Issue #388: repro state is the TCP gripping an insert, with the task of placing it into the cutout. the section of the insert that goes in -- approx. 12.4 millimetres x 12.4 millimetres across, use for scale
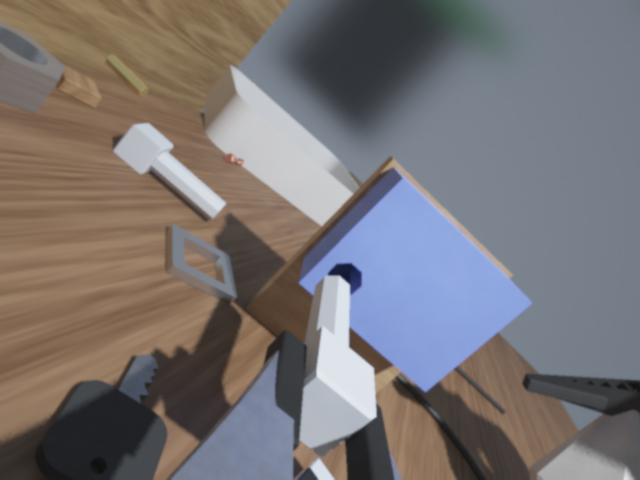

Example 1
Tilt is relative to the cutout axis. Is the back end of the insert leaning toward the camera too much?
No

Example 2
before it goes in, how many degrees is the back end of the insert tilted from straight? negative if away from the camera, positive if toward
-4°

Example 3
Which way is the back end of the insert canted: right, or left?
It's canted left.

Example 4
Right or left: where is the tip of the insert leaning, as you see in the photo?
right

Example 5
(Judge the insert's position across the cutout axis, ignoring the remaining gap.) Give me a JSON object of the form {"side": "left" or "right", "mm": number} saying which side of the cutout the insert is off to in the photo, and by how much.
{"side": "left", "mm": 5}

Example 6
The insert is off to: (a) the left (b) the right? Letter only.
a

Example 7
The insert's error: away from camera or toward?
Toward the camera.

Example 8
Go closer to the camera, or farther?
Farther.

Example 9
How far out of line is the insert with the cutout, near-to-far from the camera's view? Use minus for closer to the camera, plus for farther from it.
-1 mm
